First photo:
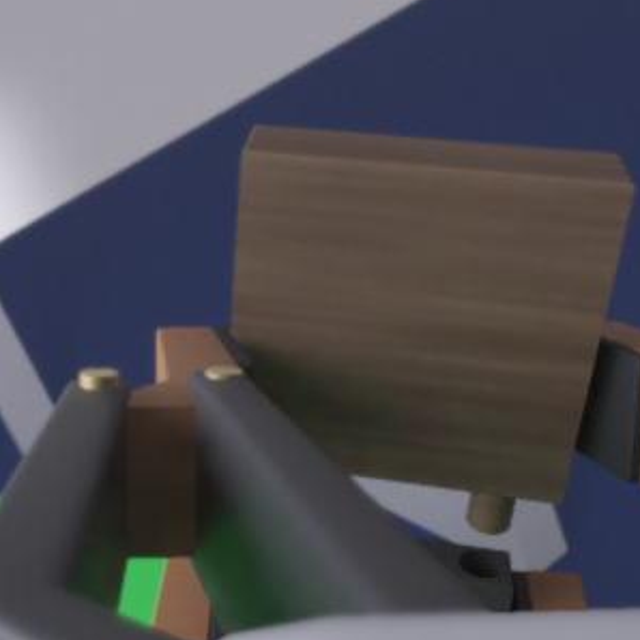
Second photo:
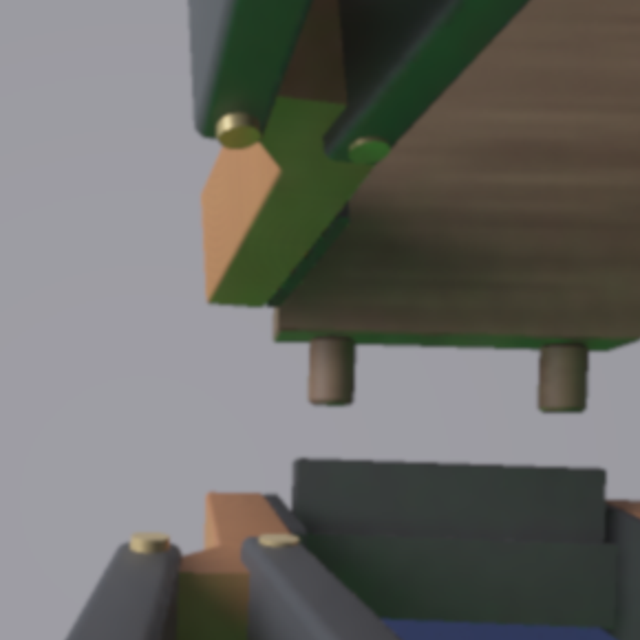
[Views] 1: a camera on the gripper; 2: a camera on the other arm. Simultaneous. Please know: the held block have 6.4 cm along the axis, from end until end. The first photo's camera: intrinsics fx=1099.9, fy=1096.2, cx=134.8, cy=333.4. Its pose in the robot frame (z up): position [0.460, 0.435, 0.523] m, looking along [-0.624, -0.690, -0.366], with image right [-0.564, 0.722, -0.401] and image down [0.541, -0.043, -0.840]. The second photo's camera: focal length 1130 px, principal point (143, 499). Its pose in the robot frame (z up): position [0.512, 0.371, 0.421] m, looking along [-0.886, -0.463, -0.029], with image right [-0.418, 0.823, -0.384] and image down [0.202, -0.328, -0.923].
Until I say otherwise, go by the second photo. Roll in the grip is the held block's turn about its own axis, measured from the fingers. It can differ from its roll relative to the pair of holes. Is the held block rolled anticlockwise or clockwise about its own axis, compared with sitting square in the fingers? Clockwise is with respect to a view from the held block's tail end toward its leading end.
clockwise
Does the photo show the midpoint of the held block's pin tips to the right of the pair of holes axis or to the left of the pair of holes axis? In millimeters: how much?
left, 0.1 mm
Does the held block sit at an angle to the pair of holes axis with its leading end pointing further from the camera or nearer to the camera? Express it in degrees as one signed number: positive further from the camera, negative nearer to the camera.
0
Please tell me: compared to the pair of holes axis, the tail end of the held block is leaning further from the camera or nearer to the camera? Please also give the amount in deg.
0°
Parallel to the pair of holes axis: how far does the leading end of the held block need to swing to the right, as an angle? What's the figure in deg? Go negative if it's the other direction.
0
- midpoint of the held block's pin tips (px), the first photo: (380, 508)
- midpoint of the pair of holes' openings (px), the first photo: (375, 548)
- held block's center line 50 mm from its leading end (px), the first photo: (419, 239)
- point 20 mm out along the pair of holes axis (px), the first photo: (389, 452)
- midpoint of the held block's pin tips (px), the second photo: (445, 408)
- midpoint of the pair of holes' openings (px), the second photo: (444, 463)
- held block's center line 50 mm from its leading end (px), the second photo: (458, 87)
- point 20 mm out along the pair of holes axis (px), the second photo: (449, 335)
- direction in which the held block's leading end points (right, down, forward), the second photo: [-0.04, 1.00, 0.01]
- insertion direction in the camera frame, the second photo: [-0.04, 1.00, 0.01]
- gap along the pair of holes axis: 8.5 mm
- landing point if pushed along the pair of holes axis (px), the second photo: (443, 463)
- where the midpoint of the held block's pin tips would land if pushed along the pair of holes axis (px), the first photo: (375, 548)
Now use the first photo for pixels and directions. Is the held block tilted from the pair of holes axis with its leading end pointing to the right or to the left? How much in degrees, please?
0°
